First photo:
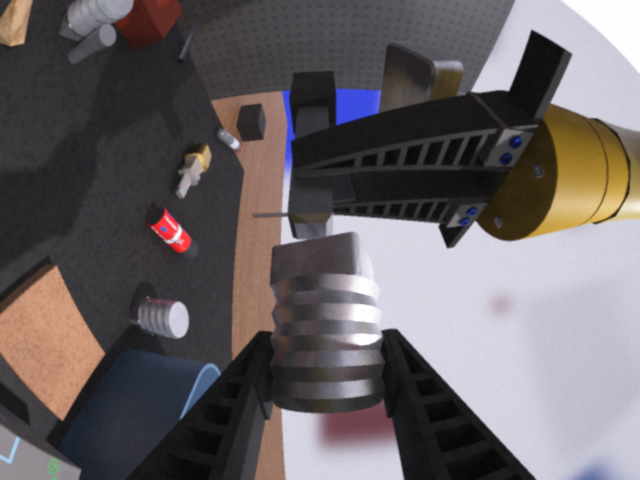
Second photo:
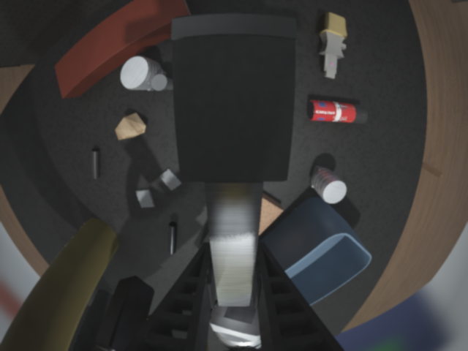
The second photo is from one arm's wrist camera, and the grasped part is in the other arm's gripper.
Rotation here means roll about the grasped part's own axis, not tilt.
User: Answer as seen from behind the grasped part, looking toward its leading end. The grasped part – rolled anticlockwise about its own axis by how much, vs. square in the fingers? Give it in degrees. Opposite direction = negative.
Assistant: 18
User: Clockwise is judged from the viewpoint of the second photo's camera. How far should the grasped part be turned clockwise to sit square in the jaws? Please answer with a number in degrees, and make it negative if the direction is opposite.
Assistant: -18
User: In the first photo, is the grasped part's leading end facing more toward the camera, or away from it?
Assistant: Away
